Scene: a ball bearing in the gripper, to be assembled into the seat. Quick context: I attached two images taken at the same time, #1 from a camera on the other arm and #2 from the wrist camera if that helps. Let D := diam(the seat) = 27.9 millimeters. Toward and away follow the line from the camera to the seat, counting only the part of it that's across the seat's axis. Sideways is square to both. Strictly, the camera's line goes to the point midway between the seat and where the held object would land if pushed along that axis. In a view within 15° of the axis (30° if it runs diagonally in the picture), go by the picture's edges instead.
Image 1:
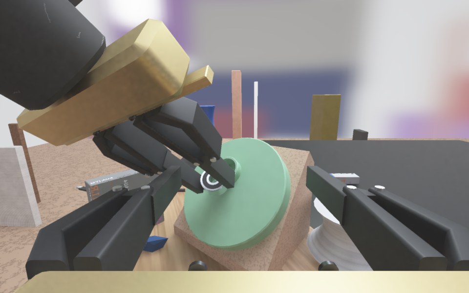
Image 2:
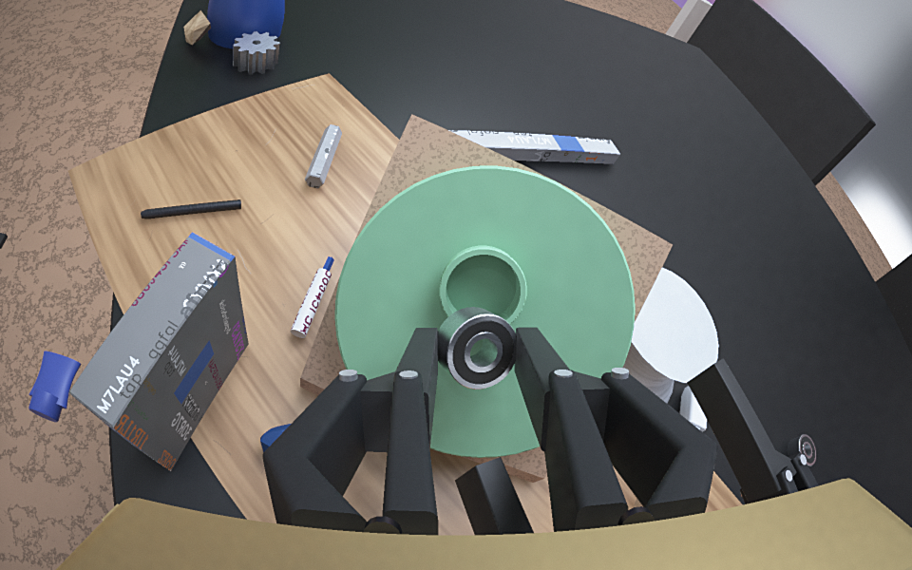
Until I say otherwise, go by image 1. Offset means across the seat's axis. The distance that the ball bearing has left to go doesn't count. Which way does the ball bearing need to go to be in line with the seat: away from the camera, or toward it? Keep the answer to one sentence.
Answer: It needs to go away from the camera.
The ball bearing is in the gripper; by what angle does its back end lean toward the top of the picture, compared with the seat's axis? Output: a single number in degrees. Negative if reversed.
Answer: 14
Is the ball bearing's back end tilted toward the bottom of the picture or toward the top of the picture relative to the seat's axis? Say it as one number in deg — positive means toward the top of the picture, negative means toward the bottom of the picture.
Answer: 14
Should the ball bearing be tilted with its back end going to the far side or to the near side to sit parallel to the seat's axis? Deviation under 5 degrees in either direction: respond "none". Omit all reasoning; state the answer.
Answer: Far side
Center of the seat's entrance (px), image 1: (224, 169)
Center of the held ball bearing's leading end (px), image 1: (216, 183)
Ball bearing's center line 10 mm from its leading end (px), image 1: (214, 179)
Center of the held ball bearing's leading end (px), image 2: (469, 342)
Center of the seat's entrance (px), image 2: (483, 291)
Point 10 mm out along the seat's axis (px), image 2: (485, 297)
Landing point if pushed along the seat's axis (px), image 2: (469, 339)
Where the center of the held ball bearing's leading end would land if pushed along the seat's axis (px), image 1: (218, 185)
